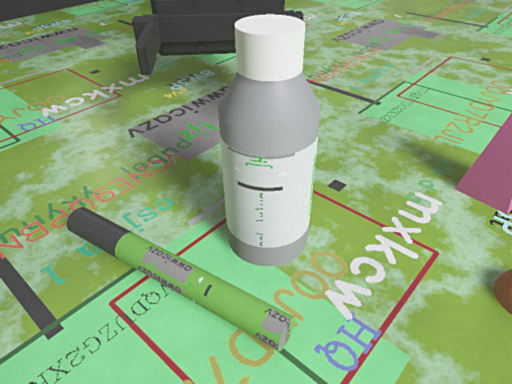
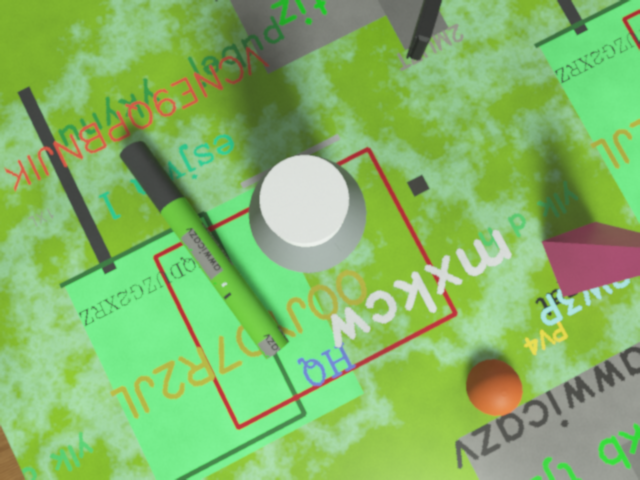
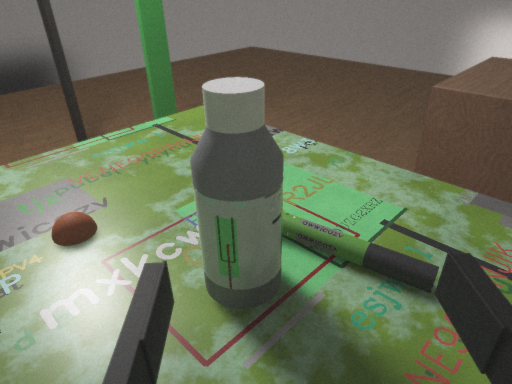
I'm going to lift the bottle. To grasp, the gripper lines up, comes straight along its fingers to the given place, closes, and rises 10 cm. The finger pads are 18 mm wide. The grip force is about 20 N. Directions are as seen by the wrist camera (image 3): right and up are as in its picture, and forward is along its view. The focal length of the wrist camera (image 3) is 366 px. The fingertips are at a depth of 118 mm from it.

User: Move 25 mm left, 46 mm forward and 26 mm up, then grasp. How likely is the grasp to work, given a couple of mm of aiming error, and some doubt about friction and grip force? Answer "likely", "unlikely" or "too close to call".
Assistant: unlikely

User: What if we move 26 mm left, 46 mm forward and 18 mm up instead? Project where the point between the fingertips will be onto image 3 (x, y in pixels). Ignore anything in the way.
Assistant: [233, 212]

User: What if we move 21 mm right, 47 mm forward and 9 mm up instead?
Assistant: [337, 232]

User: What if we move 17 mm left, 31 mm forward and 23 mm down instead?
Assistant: [254, 316]

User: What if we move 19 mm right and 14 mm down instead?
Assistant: [363, 321]

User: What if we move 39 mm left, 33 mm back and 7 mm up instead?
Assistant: [154, 280]

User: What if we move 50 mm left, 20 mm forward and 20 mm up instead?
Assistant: [166, 212]

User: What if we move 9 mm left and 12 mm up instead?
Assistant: [279, 239]
